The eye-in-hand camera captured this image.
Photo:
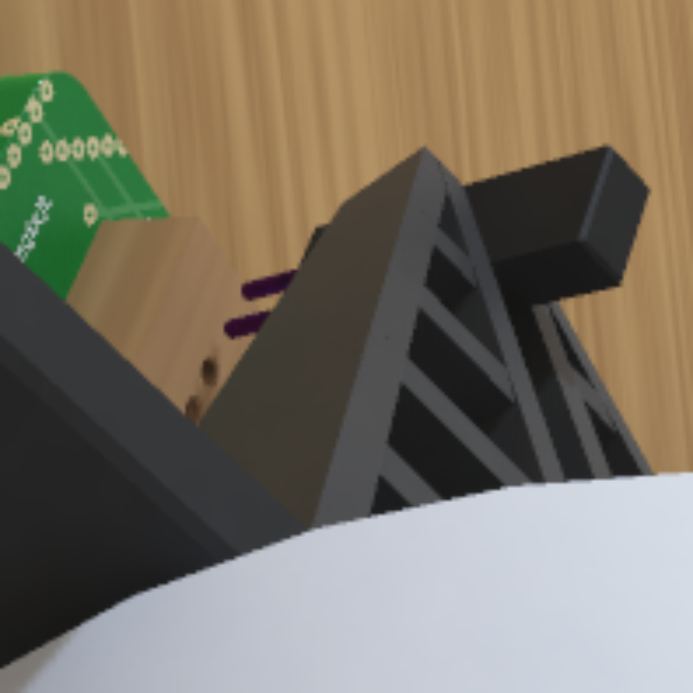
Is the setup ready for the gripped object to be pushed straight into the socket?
No. Tilt the gripped object's back end 9° toward the bottom of the picture and 14° away from the viewer, pivoting on its tip. Move the gripped object 5.7 mm toward the bottom of the picture and 1.6 mm toward the viewer. Then guide it straight in.
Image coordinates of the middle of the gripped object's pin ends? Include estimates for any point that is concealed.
(239, 310)
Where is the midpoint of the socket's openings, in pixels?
(202, 391)
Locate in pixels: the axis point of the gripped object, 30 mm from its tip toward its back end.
(562, 227)
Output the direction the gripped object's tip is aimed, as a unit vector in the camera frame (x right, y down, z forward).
[-0.67, 0.30, 0.68]
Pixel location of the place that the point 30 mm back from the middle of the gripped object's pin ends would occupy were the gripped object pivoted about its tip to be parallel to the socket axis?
(628, 305)
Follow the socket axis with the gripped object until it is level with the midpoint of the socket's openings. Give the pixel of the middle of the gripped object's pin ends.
(214, 310)
